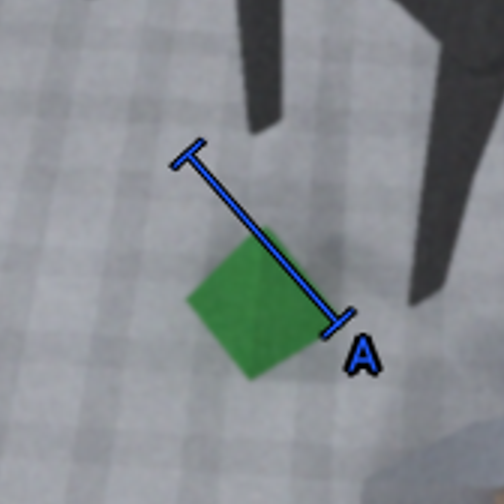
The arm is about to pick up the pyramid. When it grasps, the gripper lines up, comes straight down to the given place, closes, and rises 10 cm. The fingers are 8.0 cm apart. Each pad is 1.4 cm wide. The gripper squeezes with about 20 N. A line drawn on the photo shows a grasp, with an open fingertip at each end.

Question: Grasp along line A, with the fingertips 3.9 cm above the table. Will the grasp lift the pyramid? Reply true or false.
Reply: true
